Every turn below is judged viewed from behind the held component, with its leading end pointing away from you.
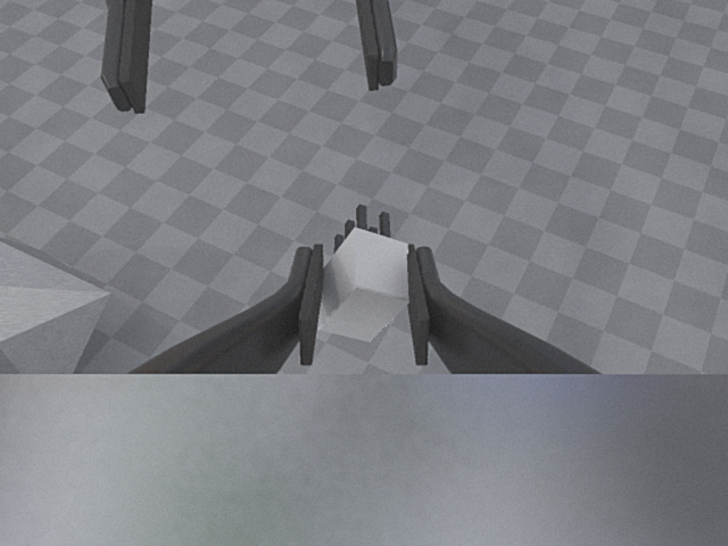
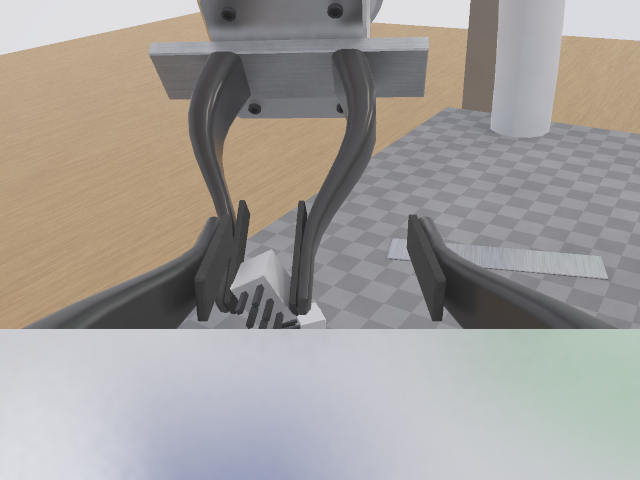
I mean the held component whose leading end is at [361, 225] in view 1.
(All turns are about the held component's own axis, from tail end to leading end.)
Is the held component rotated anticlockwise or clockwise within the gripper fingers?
Clockwise

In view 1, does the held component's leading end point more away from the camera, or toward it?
Away
